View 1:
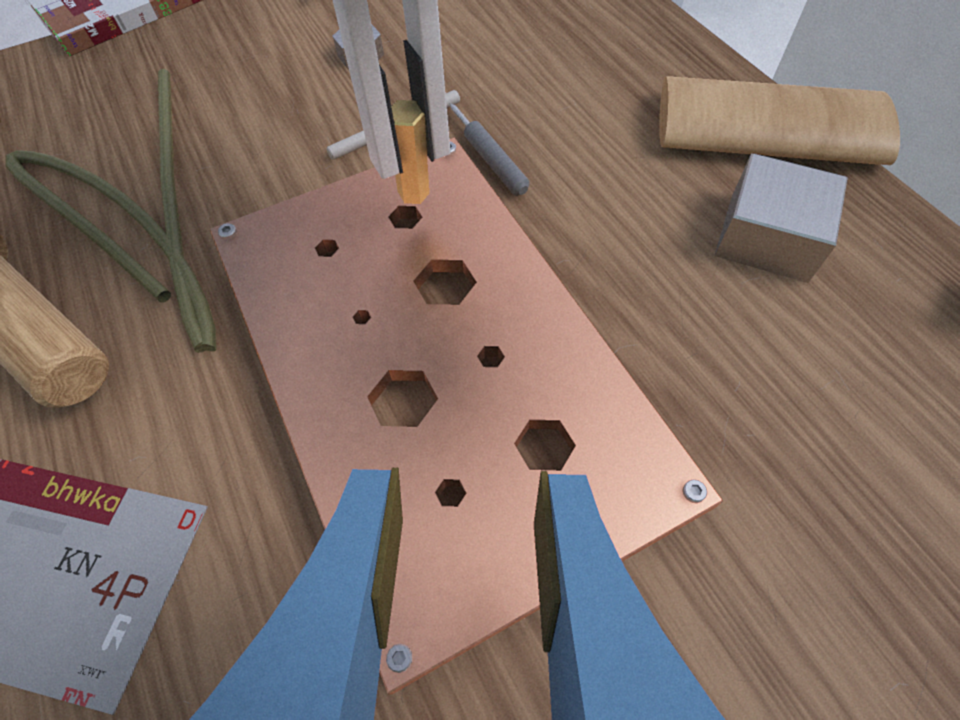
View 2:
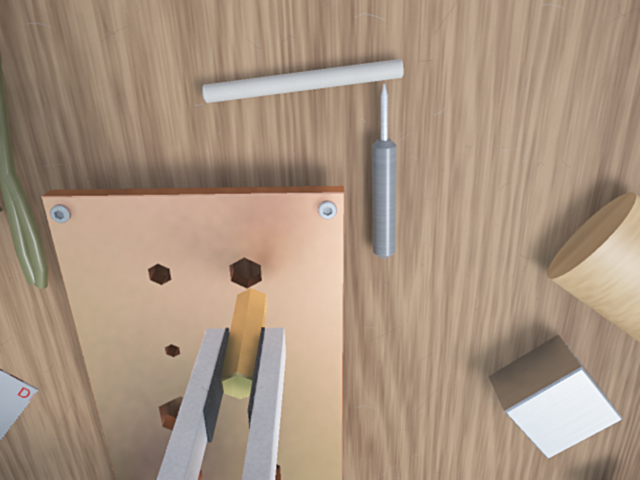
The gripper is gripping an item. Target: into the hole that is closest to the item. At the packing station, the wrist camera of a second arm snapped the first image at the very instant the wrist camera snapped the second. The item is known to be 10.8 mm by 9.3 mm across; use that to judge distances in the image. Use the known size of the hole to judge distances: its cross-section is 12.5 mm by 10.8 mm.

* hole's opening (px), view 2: (245, 273)
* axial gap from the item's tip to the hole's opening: 12.3 mm
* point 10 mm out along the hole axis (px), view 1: (401, 196)
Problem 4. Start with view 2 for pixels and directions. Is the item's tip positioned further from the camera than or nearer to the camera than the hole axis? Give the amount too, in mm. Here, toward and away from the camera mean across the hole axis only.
1.9 mm further
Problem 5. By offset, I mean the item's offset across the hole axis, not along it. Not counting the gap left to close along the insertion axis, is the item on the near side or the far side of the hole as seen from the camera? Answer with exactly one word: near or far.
far
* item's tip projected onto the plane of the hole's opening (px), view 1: (417, 218)
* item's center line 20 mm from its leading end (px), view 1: (409, 151)
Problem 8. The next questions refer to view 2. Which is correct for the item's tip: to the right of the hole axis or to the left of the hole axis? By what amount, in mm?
4.2 mm right
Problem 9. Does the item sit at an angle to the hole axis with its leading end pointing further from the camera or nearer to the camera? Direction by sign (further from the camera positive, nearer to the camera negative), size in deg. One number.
-8
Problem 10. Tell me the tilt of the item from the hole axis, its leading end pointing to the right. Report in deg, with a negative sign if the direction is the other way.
-2
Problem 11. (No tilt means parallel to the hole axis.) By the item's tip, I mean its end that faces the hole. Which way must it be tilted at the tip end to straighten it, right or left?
right
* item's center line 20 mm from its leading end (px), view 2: (245, 344)
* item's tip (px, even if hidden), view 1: (413, 193)
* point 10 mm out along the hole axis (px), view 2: (241, 288)
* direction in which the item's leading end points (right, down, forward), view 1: [-0.04, 0.39, 0.92]
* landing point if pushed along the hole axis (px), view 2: (256, 280)
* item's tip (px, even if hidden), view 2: (252, 299)
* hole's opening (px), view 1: (405, 217)
